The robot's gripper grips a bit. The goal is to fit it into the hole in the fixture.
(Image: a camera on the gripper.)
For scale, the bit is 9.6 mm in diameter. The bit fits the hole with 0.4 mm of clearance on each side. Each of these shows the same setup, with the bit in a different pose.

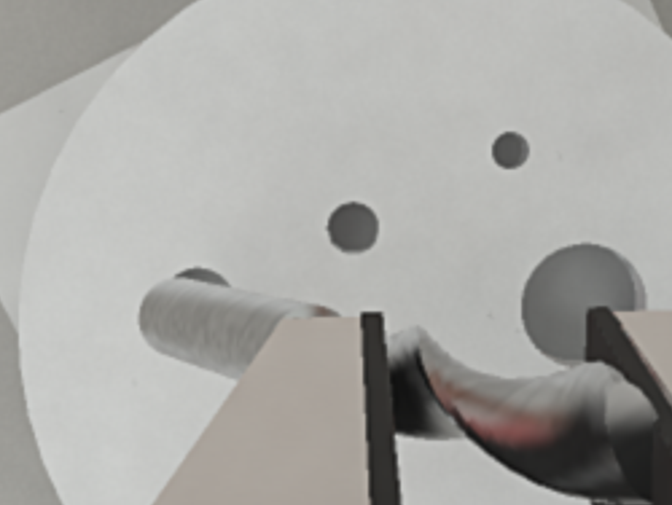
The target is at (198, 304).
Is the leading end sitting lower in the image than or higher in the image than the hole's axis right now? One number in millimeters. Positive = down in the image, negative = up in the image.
-1.6
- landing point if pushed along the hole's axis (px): (197, 293)

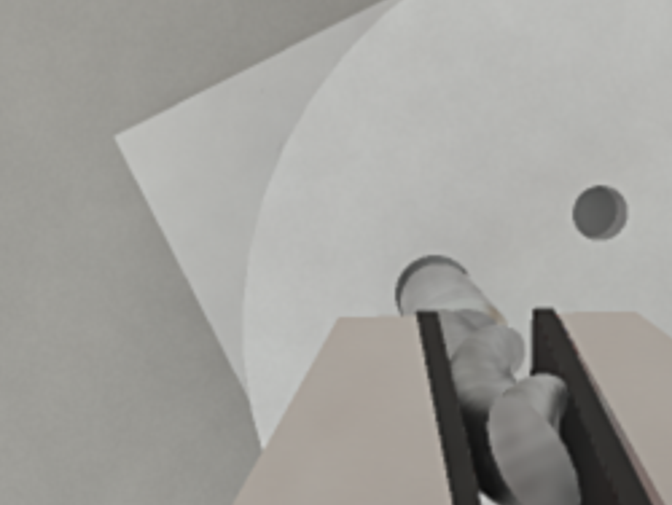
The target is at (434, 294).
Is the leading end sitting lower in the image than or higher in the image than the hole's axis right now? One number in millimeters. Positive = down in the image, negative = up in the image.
-0.2
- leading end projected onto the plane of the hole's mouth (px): (433, 292)

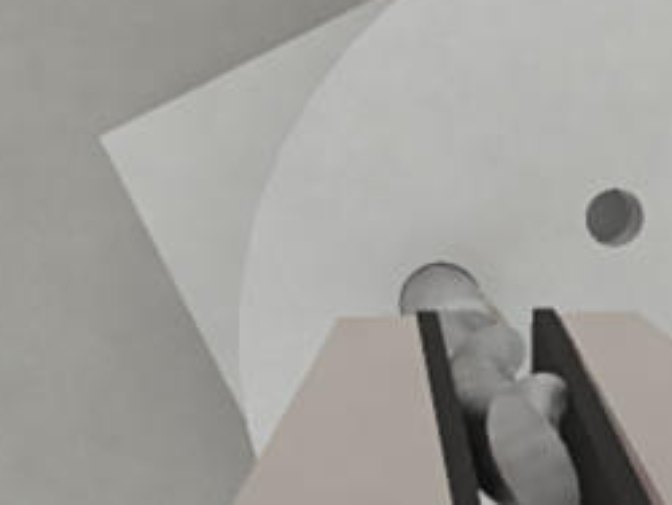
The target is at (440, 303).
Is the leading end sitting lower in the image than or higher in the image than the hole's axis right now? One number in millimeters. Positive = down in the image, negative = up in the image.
-0.1
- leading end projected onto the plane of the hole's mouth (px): (439, 302)

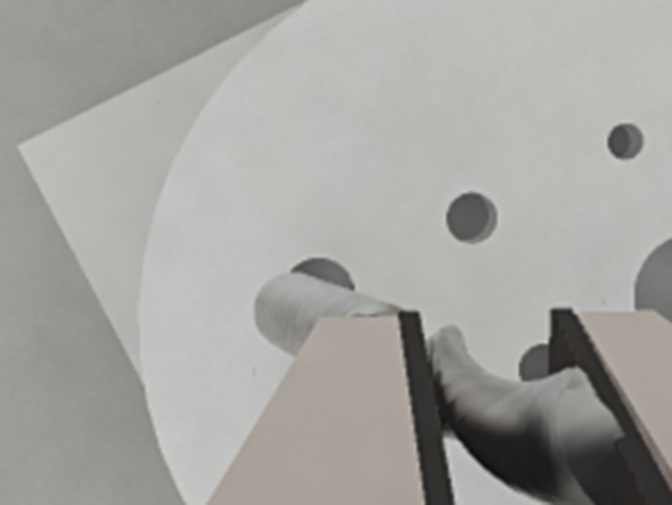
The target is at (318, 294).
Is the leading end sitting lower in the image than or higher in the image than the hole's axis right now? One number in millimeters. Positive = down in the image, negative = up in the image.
-0.7
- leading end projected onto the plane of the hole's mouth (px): (288, 289)

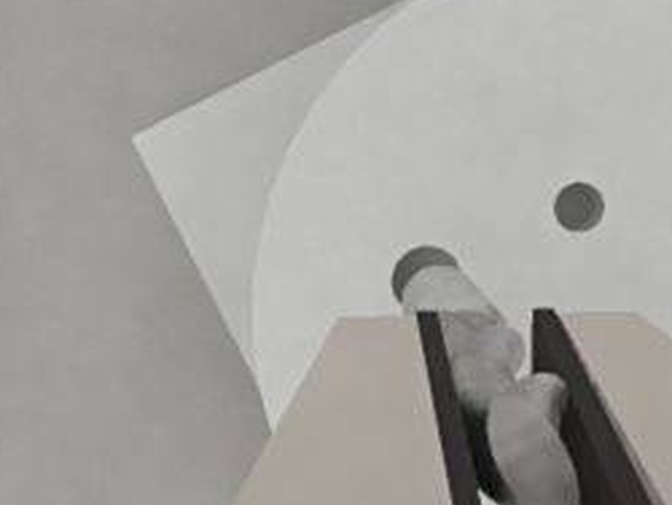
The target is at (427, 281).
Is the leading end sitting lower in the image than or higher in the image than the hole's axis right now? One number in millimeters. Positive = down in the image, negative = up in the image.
0.0
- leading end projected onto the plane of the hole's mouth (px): (427, 281)

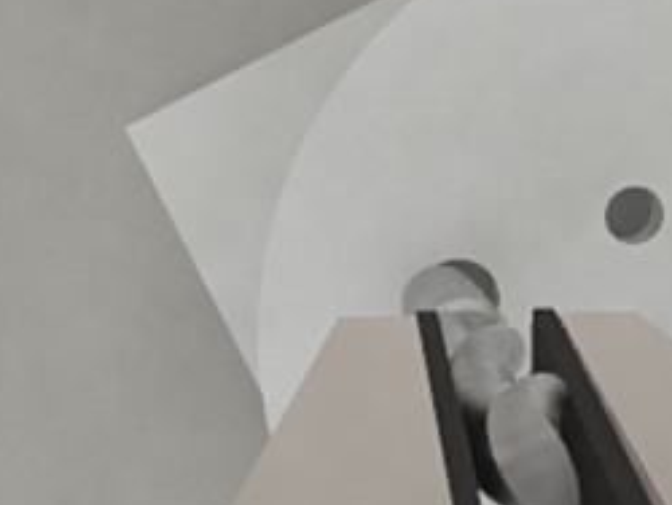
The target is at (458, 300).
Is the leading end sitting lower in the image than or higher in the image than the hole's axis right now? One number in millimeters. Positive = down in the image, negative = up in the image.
0.2
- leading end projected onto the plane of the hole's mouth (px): (439, 301)

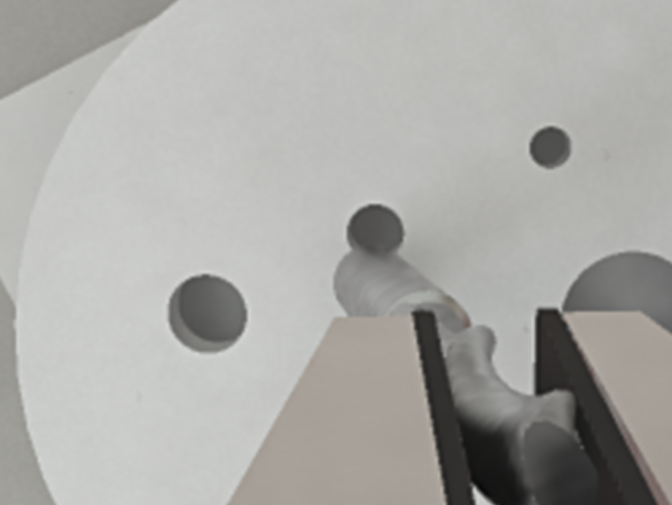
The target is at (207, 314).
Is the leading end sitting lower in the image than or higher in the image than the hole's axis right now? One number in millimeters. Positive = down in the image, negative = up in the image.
-5.1
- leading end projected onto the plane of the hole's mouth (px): (371, 277)
